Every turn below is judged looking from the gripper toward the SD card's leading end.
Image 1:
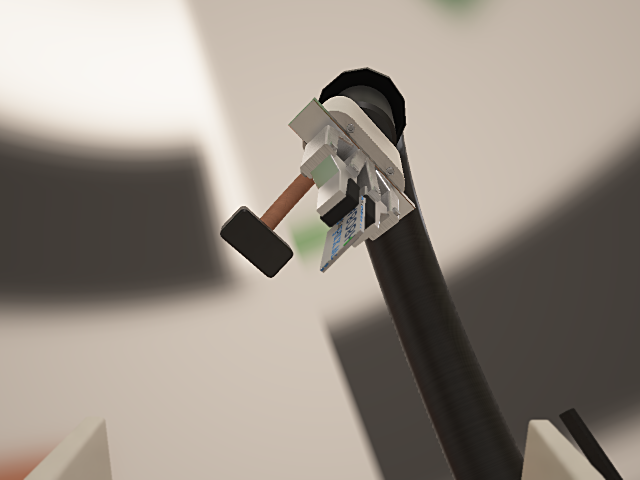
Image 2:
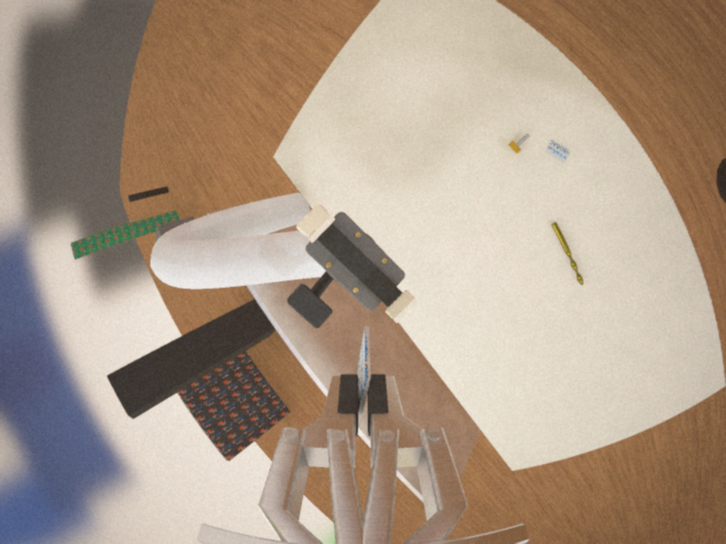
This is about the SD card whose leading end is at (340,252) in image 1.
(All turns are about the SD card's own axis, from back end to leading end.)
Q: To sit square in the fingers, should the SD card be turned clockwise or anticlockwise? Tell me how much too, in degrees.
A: Anticlockwise, 7 degrees

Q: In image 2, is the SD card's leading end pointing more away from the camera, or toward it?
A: Away
